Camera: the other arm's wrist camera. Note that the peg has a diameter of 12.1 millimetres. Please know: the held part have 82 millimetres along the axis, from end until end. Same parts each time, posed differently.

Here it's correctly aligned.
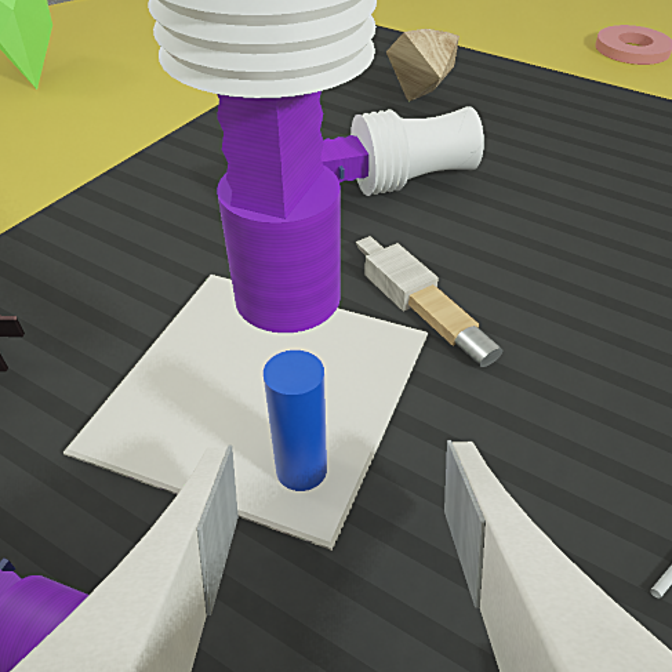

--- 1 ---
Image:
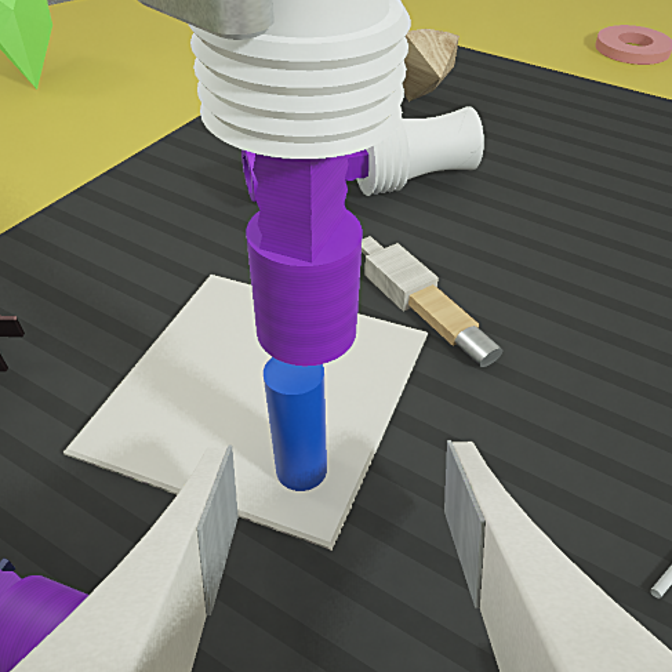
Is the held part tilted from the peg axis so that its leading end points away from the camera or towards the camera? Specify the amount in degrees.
0°
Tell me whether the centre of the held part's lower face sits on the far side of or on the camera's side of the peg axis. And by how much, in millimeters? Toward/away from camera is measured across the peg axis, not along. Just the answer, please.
Camera's side, 0.8 mm
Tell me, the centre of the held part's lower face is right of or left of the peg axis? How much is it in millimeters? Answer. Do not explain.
Right, 2.9 mm
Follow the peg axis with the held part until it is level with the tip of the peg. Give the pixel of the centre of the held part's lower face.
(308, 373)
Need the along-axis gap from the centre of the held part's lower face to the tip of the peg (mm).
11.3 mm

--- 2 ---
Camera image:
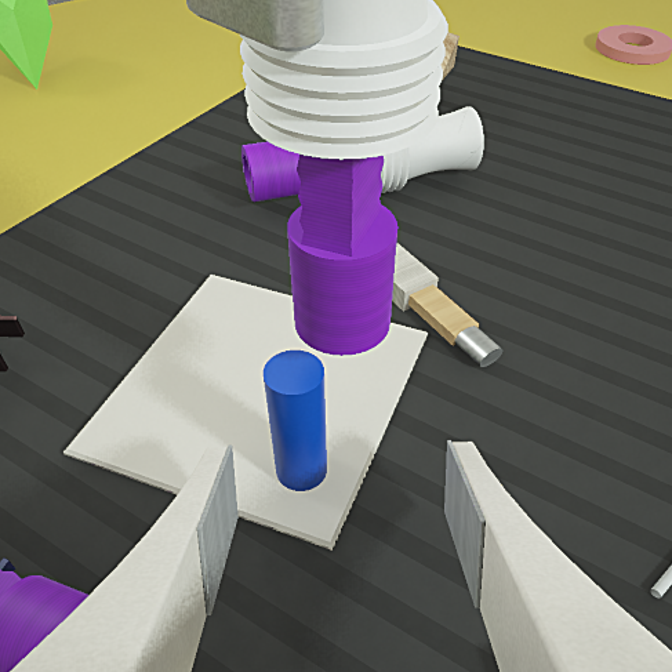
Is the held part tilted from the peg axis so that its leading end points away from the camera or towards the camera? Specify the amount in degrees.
0°
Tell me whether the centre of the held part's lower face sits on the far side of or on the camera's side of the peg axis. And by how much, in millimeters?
Far side, 3.8 mm
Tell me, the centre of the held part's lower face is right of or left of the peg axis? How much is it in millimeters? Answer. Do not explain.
Right, 9.7 mm
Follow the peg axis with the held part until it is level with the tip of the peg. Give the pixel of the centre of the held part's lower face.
(342, 356)
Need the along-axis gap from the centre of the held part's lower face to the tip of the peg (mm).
9.1 mm

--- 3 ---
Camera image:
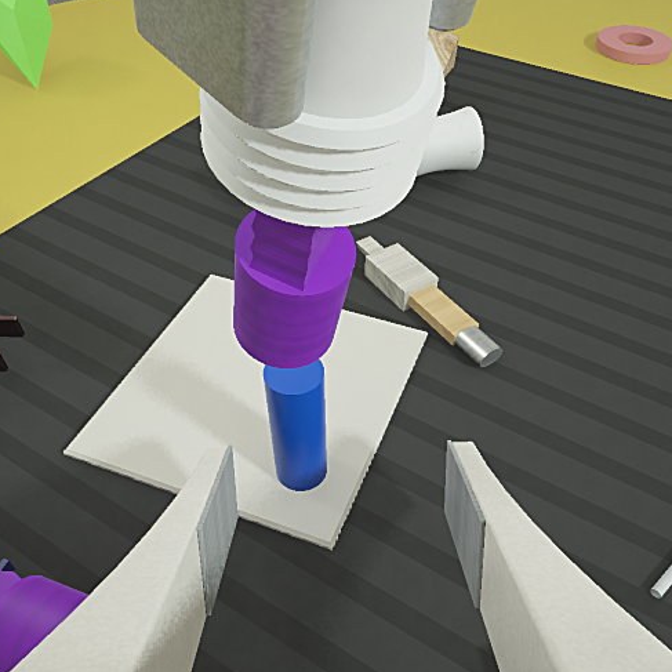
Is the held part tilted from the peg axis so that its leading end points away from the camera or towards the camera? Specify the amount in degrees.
Away, 14°
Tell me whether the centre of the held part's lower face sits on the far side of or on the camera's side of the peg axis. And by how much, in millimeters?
Camera's side, 1.1 mm
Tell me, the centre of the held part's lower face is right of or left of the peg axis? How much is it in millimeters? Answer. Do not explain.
Left, 1.0 mm
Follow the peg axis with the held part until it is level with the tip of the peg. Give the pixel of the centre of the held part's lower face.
(289, 376)
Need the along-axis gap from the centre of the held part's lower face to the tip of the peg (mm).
13.4 mm
